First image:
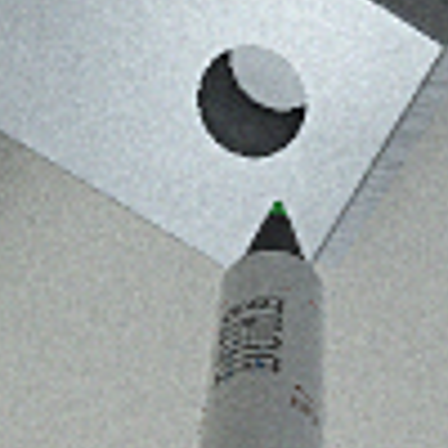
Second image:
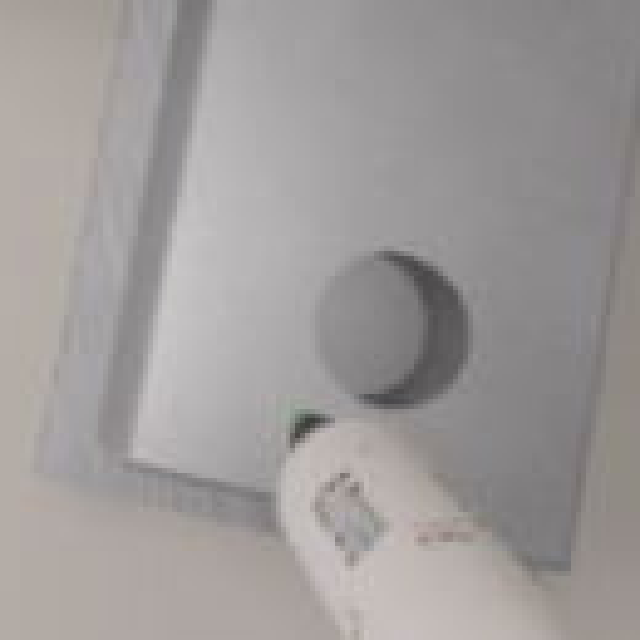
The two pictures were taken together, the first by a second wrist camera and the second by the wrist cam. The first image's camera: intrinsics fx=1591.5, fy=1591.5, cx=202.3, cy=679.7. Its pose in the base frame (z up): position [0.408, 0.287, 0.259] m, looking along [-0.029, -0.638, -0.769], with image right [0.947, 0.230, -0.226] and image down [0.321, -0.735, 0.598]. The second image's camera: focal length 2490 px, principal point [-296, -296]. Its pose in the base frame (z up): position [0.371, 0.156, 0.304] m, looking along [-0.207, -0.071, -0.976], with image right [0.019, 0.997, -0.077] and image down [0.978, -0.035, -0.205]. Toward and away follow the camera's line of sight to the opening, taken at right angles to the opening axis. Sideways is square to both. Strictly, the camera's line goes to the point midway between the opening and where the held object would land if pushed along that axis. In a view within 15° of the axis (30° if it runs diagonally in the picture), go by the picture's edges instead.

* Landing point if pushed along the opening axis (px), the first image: [285, 191]
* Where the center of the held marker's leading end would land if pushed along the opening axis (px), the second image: [291, 412]

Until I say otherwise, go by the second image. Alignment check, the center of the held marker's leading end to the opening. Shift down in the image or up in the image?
Up

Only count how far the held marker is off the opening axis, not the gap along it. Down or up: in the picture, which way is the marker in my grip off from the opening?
down
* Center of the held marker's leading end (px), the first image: [278, 205]
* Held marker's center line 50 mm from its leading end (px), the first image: [265, 378]

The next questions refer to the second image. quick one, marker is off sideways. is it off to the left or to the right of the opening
to the left
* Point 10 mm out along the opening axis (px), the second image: [411, 334]
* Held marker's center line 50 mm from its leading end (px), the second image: [407, 568]
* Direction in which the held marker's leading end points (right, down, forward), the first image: [0.07, -0.64, 0.77]

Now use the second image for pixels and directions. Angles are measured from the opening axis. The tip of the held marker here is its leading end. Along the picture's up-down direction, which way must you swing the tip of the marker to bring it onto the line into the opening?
Downward

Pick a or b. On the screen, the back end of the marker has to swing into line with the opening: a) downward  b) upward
b
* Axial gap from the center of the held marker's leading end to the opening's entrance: 5.4 mm

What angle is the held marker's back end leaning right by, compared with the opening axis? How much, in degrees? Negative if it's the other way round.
+1
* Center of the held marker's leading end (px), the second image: [299, 416]
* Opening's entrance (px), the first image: [251, 102]
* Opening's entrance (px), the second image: [392, 330]
